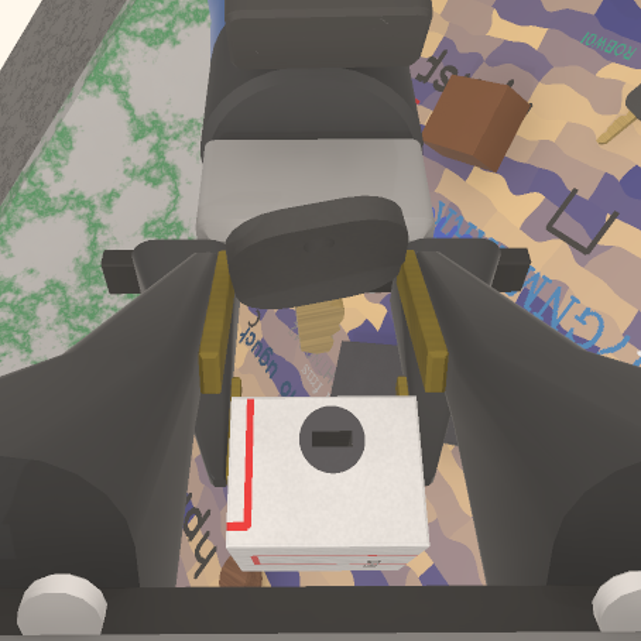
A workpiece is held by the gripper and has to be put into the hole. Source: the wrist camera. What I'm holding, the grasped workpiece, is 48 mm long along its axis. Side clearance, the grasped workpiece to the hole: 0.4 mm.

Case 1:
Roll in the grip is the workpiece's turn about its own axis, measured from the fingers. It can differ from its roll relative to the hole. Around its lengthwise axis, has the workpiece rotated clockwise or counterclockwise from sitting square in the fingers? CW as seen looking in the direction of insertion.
Counterclockwise
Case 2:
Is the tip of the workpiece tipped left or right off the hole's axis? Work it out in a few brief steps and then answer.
Tip at x=321, y=346
30 mm back along its center line: x=318, y=276
If it were straight, that would be at x=328, y=272
The difference has a component of 9.8 px left
At about 7.16 px/mm, that's 9.8 / 7.16 = 1.4 mm
Its tail end leans asin(1.4 / 30) = 3° that way, so its tip points right
=> Right
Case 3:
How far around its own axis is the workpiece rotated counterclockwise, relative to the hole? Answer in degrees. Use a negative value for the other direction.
+10
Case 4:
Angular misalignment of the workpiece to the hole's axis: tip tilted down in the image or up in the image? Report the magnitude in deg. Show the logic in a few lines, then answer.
Tip at x=321, y=346
30 mm back along its center line: x=318, y=276
If it were straight, that would be at x=328, y=272
The difference has a component of 3.4 px down in the image
At about 6.52 px/mm, that's 3.4 / 6.52 = 0.5 mm
Its tail end leans asin(0.5 / 30) = 1° that way, so its tip points up in the image
=> Up, 1°
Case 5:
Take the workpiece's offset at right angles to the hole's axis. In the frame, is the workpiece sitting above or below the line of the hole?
Above
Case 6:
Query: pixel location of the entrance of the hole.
x=332, y=438
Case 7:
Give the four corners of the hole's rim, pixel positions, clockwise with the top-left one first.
x=311, y=431, x=352, y=430, x=352, y=446, x=312, y=447
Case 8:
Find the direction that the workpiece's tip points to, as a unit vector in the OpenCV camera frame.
[0.05, 0.50, 0.86]
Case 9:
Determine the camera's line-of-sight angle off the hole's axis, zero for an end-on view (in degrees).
13°
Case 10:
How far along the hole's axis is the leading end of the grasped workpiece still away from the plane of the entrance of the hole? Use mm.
Unclear from nearly end-on: about 26 to 43 mm. A look from the side would settle it.
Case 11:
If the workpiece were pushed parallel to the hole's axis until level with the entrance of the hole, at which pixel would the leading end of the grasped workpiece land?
x=317, y=395
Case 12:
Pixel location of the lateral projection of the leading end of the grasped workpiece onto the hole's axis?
x=339, y=396
